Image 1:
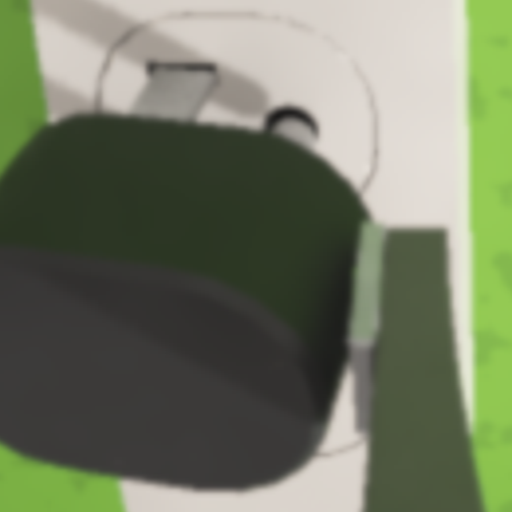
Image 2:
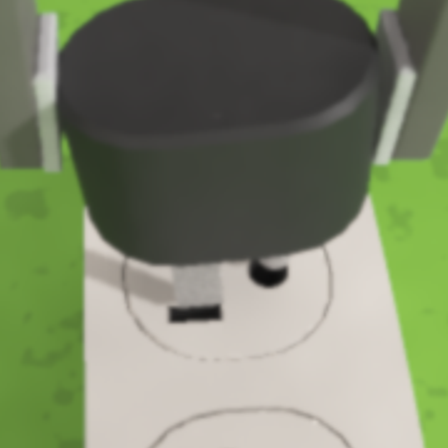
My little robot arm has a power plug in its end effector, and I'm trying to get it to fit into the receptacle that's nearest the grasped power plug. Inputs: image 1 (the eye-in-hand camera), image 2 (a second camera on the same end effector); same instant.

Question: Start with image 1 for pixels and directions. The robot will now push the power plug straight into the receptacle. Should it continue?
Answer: Not yet. Swing the power plug's tail end 6° right, pivoting on its tip. Shift the power plug 0.6 mm left and 1.0 mm away from the camera. Then guide it straight in.
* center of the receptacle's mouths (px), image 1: (235, 127)
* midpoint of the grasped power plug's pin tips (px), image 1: (239, 132)
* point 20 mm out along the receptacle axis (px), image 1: (199, 239)
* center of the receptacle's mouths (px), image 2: (227, 273)
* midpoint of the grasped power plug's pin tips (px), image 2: (233, 260)
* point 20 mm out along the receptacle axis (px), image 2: (235, 188)
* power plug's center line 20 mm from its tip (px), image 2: (225, 172)
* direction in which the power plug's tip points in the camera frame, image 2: [0.14, 0.67, 0.73]
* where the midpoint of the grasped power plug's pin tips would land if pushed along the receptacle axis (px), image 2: (233, 268)
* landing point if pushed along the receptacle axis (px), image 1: (243, 122)
